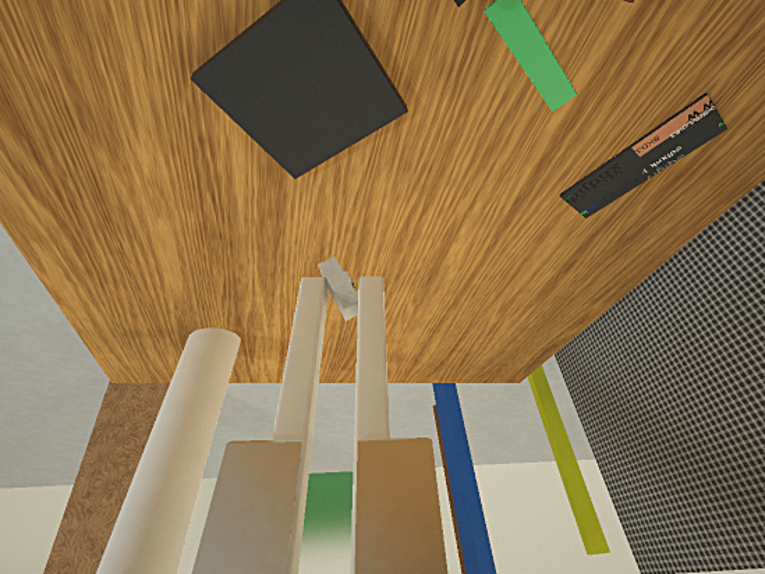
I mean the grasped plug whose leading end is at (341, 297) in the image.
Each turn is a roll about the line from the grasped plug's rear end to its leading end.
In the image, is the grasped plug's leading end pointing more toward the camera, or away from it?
away
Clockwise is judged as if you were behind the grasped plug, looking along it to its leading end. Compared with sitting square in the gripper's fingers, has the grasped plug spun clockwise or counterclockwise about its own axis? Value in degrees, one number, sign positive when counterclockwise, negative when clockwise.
+29
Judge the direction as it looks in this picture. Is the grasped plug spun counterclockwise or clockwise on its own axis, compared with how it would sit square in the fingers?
counterclockwise
